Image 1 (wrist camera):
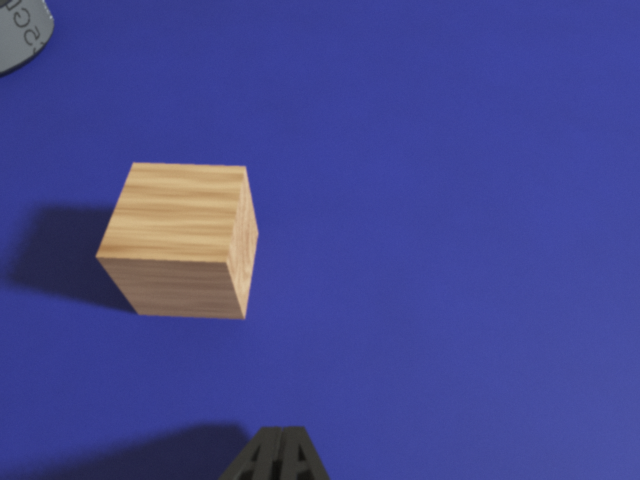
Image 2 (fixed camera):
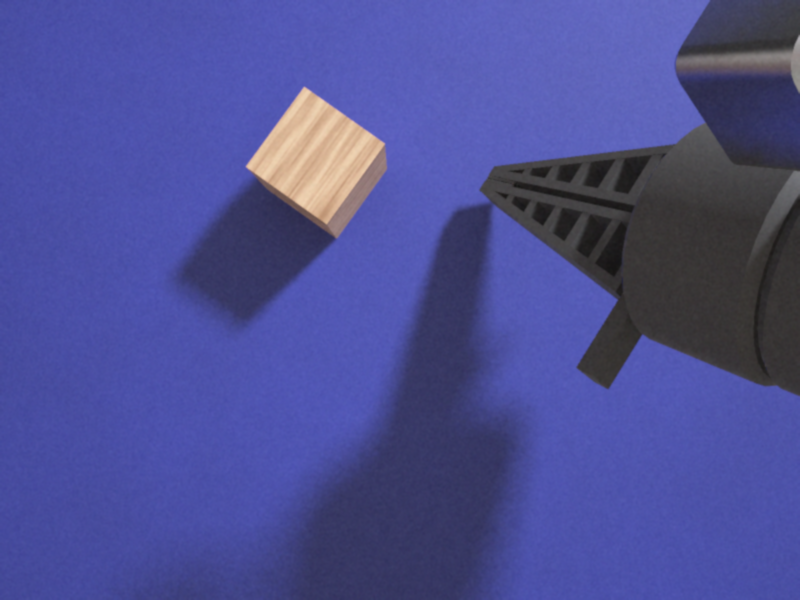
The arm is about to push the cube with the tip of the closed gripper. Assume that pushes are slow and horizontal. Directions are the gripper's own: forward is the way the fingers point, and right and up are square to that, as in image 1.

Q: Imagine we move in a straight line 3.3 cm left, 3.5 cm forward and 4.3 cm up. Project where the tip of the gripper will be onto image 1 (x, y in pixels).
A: [192, 270]

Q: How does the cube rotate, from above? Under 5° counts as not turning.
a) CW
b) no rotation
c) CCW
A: b
